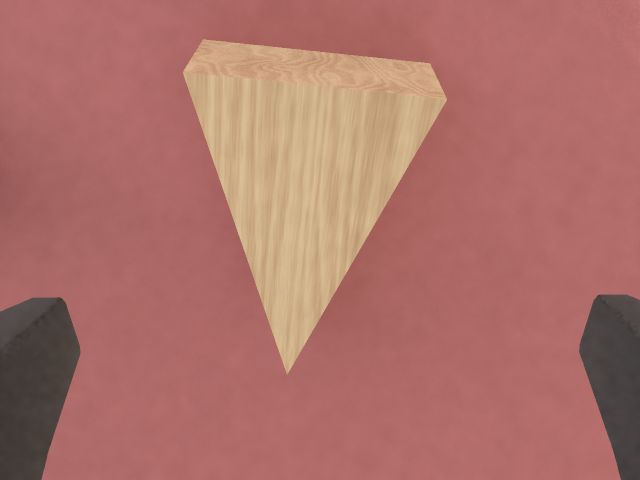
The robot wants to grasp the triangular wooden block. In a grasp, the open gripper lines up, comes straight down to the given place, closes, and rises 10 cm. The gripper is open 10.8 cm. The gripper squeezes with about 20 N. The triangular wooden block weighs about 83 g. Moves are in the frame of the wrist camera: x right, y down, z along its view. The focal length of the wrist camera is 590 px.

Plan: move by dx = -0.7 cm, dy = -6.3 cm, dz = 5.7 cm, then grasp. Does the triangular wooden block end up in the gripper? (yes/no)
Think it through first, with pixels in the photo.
Open fingertips: [126, 92] and [479, 89]
Their height above the table: 1.7 cm
Way in: clear.
The fingers overlap it by 1.5 cm from their tips.
Width at the pads: 7.3 cm
Once gripped, the pads press on it head-on.
Weight: about 83 g
Center of mass: [305, 179], 3.3 cm horizontally from the middle of where it's gripped
The pads can hold that.
Answer: yes
